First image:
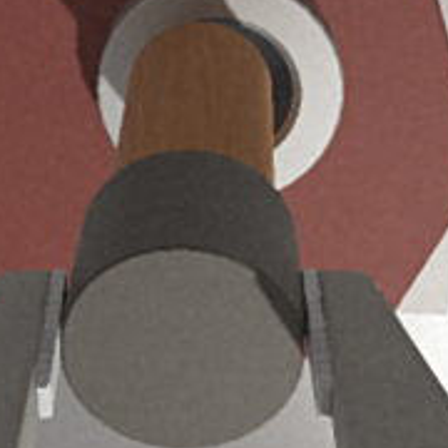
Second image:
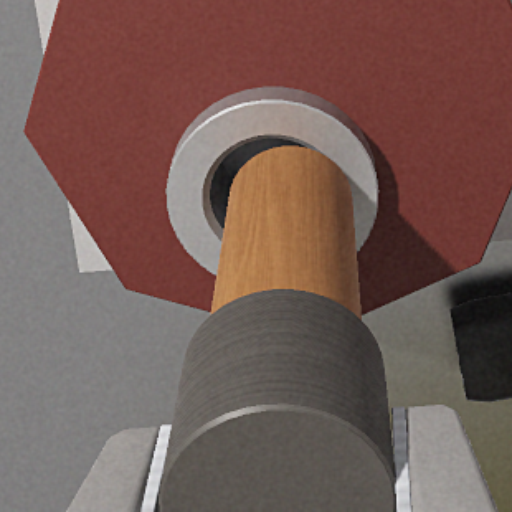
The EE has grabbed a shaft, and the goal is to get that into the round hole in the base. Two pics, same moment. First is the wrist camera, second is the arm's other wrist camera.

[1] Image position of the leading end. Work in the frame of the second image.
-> (290, 202)
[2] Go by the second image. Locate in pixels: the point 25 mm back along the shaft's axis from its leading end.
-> (287, 273)
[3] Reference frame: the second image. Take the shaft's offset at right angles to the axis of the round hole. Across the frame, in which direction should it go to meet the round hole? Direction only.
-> left
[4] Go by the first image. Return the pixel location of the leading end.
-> (199, 90)
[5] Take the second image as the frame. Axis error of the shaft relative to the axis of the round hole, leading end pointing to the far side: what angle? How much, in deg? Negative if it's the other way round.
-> 0
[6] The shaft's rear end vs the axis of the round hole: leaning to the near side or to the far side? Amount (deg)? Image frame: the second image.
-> 0°
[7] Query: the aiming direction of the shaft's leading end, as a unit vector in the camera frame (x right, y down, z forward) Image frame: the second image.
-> [-0.02, -0.31, 0.95]
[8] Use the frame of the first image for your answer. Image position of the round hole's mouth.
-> (220, 95)
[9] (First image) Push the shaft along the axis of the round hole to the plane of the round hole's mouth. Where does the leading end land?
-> (199, 89)
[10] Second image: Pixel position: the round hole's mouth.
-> (272, 199)
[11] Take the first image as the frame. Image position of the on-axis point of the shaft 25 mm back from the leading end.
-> (195, 158)
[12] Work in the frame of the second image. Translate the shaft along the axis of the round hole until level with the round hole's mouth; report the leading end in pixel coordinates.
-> (290, 201)
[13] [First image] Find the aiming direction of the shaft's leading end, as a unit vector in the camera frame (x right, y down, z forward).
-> [0.04, -0.54, 0.84]
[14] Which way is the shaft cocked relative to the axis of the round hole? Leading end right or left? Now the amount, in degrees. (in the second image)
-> 0°
